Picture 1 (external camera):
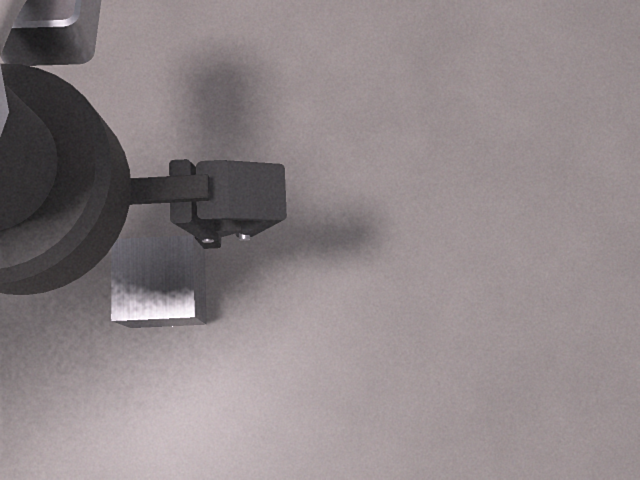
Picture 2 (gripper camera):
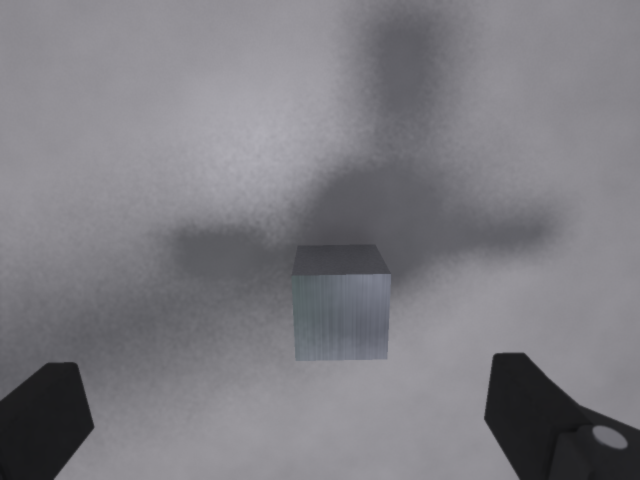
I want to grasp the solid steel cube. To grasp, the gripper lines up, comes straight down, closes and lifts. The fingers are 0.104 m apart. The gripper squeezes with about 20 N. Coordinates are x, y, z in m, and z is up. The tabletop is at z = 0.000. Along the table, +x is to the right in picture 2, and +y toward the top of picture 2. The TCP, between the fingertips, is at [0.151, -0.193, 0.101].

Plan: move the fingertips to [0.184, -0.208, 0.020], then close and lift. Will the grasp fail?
No

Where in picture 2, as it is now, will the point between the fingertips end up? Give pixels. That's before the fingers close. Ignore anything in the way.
[367, 302]

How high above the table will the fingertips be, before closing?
0.020 m

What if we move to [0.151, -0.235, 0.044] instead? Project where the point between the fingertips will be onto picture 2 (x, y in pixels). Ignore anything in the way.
[301, 379]

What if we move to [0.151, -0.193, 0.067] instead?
[295, 324]

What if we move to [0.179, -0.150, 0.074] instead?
[382, 209]

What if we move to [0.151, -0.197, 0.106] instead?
[285, 420]

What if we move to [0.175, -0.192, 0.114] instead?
[387, 432]

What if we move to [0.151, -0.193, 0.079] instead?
[293, 344]

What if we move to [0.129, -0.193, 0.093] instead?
[209, 371]
